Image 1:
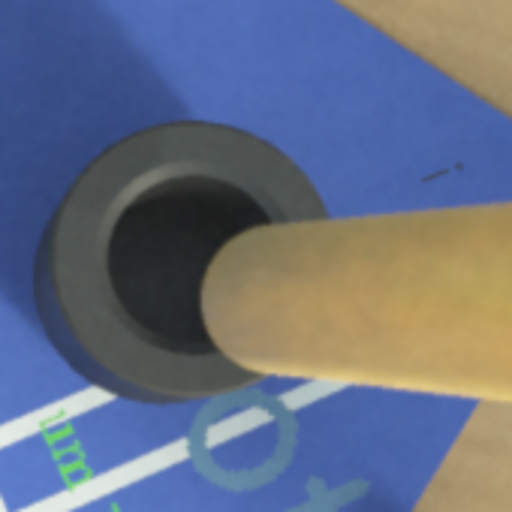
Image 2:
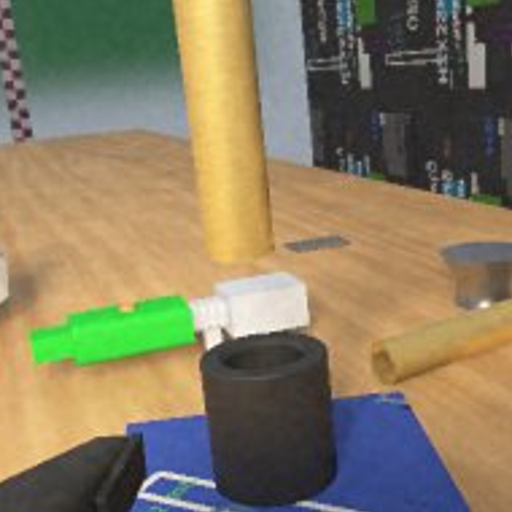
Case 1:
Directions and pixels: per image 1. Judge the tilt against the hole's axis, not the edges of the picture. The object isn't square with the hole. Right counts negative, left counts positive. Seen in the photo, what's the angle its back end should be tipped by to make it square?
5.9°
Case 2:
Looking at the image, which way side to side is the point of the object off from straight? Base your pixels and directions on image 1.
Left
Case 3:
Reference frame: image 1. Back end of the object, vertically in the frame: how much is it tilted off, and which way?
3.7°, down
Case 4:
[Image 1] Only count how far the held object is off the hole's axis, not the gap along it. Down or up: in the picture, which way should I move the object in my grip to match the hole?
up
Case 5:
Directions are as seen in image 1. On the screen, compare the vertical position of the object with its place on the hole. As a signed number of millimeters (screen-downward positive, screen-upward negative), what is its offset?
+4.9 mm
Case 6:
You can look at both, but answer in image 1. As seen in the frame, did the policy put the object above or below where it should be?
Below
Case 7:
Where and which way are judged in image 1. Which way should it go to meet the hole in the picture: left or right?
Left
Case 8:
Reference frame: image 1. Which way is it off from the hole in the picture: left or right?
Right
